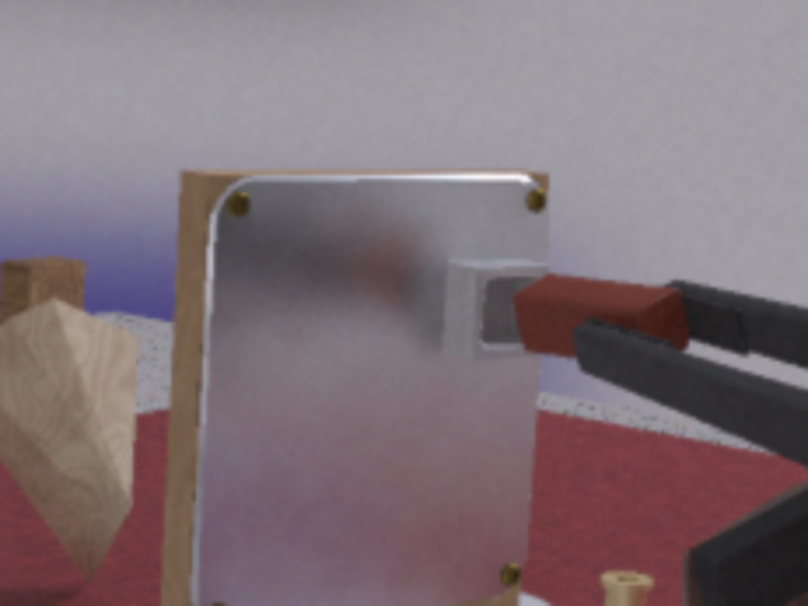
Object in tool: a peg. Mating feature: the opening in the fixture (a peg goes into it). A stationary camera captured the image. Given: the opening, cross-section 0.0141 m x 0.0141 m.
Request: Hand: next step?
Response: Swing the peg's rear end 4 degrees toward the bottom of the picture and 6 degrees toward the viewer, pivoting on its tip. Turn it 21 degrees clockwise, as seen from its rear end. Shift the peg 1.4 mm toward the bottom of the picture. Then slide it straight in.

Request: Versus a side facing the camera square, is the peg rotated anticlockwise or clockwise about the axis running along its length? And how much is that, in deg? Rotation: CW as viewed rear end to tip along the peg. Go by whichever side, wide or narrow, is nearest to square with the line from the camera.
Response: Anticlockwise, 29 degrees

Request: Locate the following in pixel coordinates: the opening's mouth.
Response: (510, 312)

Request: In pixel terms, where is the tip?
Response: (538, 312)

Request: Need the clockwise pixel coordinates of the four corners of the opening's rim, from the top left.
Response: (486, 280), (538, 278), (533, 343), (482, 346)

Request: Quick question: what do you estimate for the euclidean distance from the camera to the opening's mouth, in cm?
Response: 48.8 cm

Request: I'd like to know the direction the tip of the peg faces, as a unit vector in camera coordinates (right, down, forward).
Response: [-0.68, -0.10, 0.72]

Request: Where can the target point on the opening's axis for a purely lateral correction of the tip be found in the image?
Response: (537, 319)

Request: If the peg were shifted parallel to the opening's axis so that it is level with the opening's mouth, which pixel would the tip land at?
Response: (510, 305)

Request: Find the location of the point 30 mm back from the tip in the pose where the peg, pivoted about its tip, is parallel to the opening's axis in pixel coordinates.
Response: (634, 335)
